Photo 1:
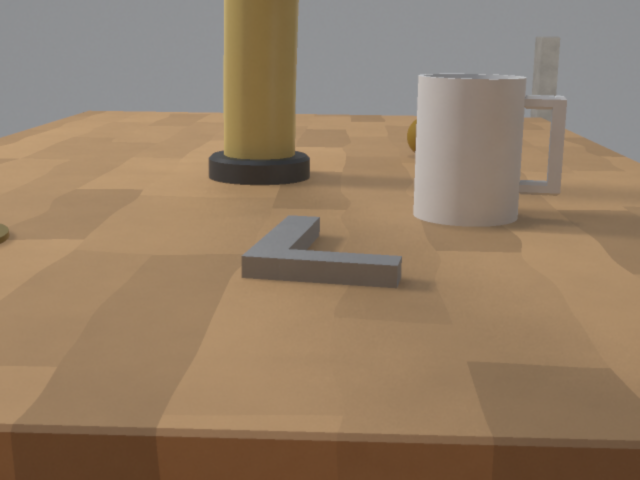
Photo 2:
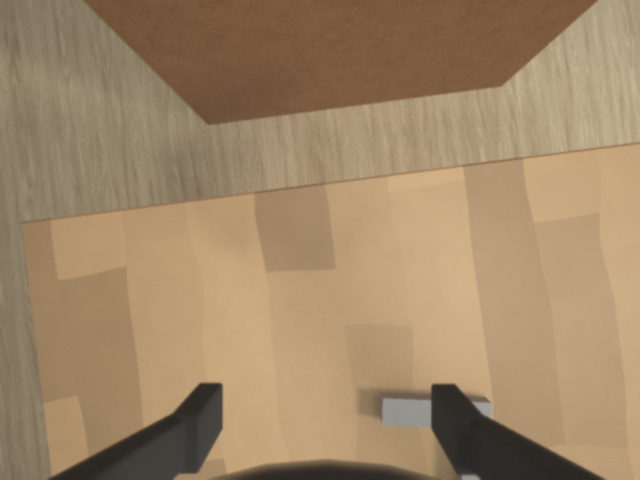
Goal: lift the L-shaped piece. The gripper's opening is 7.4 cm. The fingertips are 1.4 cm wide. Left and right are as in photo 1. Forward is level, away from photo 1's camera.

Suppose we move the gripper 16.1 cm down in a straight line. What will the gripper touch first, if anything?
Nothing
